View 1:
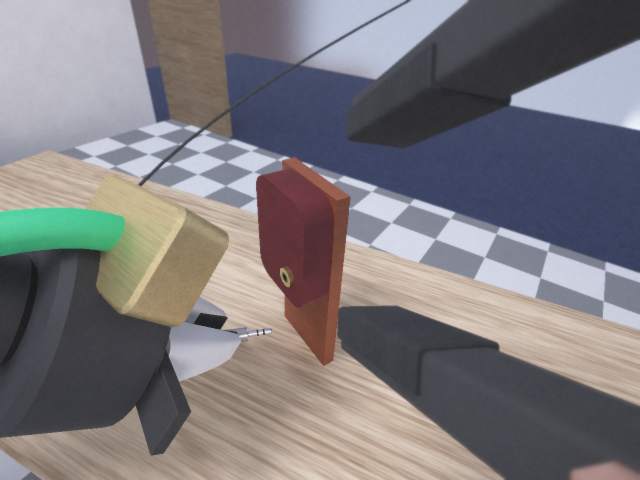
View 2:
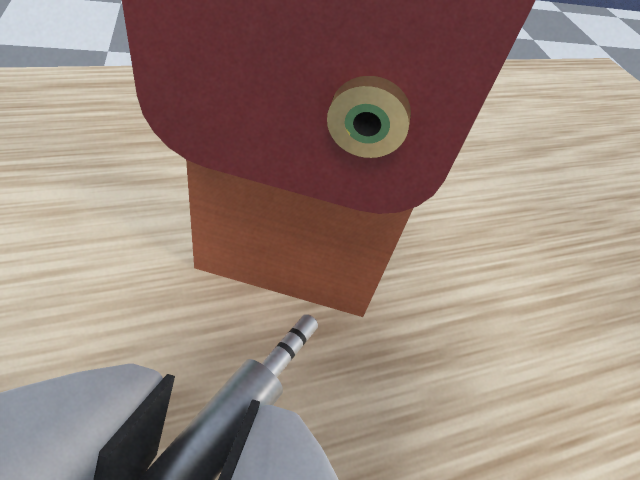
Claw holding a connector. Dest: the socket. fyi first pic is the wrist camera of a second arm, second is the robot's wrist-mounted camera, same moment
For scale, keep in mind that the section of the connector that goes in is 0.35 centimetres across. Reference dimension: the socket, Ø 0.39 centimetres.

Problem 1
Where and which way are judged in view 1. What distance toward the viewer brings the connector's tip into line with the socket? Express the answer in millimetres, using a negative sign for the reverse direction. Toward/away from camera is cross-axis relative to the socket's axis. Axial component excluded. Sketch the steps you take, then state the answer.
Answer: View 1: tip at (271, 330), socket at (284, 277)
View 2: tip at (311, 319), socket at (367, 124)
Let g be the gap along the axis, d the offset away from view 1's camera, and s the offset downward in view 1
s ≈ 24.2 mm
In view 1 it looks 18.1 mm out along the axis: 0.93 g + 0.36 d - 0.02 s = 18.1
In view 2 it looks -0.3 mm across the axis (right is positive): -0.66 d + 0.75 s = -0.3
Solving: g = 9.2 mm, d = 28.0 mm
=> 28.0
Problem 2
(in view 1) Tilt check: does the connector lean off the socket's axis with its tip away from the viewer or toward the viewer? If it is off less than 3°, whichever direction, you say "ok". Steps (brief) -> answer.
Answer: If it were straight, the connector would be seen about 74° from end-on
It's seen about 87° from end-on
Its tail end leans 87 - 74 = 13° away from the viewer, so its tip points toward the viewer
=> toward
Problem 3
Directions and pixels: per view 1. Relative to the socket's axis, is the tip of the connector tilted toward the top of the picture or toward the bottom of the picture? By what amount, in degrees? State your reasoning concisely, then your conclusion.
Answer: Tip at (271, 330)
10 mm back along its center line: (254, 333)
If it were straight, that would be at (256, 338)
The difference has a component of 5.0 px toward the top of the picture
At about 1.77 px/mm, that's 5.0 / 1.77 = 2.8 mm
Its tail end leans asin(2.8 / 10) = 16° that way, so its tip points toward the bottom of the picture
=> down, 16°
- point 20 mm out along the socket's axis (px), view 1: (250, 291)
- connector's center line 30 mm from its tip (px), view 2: (192, 461)
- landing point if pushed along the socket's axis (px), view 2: (322, 280)
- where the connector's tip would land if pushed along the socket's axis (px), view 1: (285, 324)
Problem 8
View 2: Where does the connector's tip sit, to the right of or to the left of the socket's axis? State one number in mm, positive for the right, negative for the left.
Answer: -0.2
